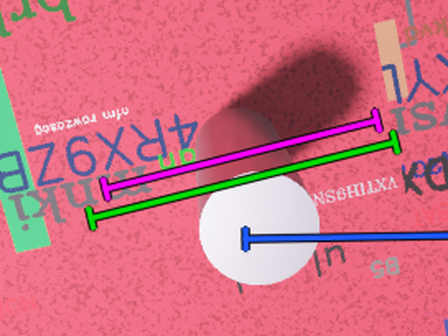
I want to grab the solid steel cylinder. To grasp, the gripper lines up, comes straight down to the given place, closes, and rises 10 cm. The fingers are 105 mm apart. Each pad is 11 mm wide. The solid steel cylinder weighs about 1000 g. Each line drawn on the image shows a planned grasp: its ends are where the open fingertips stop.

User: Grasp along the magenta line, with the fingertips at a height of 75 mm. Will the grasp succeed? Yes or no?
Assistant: No
